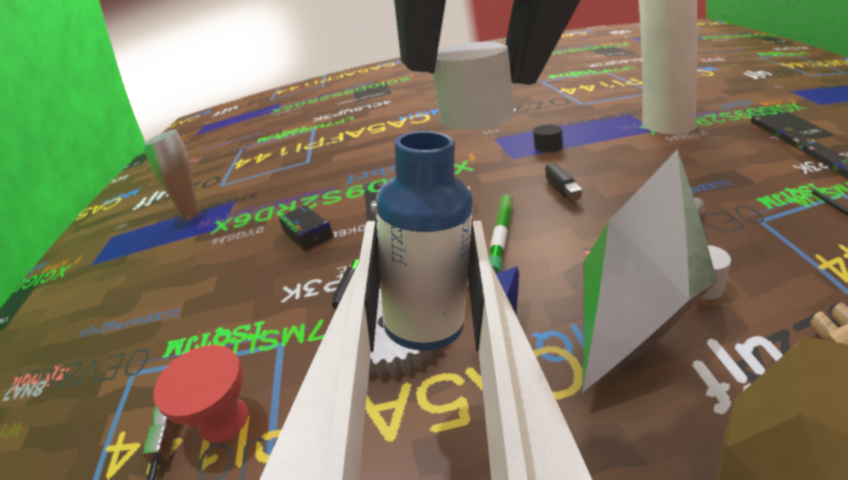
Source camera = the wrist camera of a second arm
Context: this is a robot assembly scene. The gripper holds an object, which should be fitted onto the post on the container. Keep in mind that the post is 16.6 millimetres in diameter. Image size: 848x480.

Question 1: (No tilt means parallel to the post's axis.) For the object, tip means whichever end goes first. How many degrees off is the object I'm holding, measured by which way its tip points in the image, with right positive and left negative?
10°

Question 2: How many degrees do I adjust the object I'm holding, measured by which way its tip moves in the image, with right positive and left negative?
-10°

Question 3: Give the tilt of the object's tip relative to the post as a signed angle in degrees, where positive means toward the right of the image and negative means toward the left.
+10°

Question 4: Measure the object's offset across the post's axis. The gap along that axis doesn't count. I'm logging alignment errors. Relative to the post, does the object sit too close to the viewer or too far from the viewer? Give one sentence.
It sits too far from the viewer.

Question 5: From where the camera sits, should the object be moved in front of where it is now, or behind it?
in front

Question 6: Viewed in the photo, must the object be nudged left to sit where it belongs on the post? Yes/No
Yes

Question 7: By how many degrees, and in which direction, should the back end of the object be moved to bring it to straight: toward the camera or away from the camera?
2°, away from the camera

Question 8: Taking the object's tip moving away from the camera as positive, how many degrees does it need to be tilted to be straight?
-2°
